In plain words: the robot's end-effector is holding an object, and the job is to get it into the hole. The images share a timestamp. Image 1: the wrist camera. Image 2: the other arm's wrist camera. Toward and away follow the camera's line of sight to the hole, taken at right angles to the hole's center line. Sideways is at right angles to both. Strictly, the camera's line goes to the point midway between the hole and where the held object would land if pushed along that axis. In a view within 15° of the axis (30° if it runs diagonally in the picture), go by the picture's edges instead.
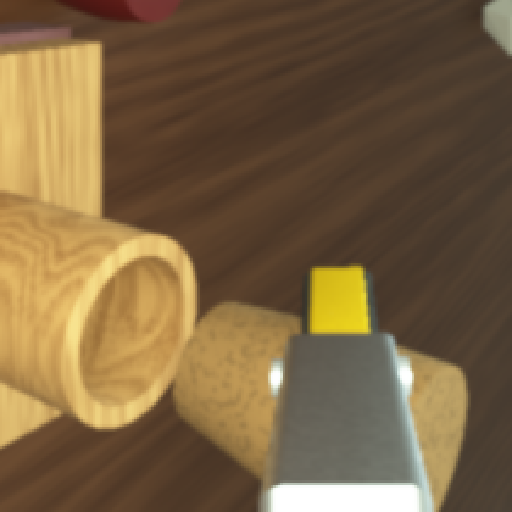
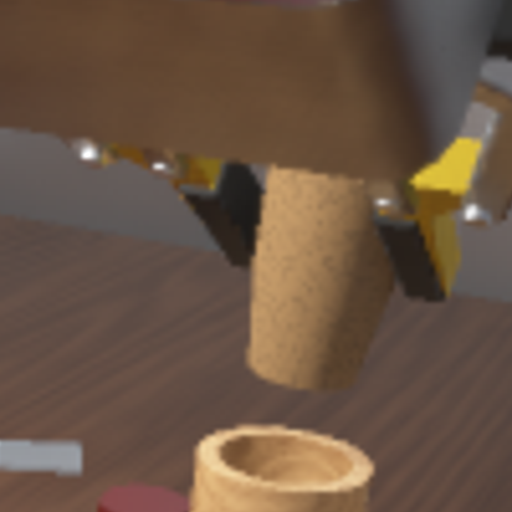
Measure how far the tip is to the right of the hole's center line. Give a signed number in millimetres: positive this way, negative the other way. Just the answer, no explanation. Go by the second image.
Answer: 0.9
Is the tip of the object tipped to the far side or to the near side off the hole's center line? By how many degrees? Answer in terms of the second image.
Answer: Far side, 1.3 deg
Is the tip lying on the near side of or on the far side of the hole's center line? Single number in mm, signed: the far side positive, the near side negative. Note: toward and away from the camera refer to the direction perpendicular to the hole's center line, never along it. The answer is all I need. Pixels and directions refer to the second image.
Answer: 0.2
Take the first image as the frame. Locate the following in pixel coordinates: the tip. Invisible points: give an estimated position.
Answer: x=213, y=361
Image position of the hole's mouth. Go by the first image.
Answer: x=134, y=329
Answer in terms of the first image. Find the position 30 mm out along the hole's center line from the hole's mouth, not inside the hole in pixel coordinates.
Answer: x=253, y=375
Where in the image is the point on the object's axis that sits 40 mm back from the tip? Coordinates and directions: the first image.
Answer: x=402, y=449
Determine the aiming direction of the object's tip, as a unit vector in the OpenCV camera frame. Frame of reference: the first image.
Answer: [-0.82, -0.16, 0.55]
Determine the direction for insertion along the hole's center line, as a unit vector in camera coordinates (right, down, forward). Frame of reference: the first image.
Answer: [-0.82, -0.08, 0.57]
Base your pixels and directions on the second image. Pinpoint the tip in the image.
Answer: x=301, y=370
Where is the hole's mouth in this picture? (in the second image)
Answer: x=284, y=458
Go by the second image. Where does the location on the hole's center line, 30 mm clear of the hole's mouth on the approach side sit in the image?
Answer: x=303, y=325
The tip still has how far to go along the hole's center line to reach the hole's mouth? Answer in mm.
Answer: 20.1 mm
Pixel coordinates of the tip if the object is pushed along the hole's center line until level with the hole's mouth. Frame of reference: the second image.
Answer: x=288, y=458
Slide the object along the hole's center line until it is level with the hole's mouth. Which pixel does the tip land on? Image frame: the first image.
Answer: x=137, y=332
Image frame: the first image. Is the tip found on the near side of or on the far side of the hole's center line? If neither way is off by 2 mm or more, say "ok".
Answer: ok
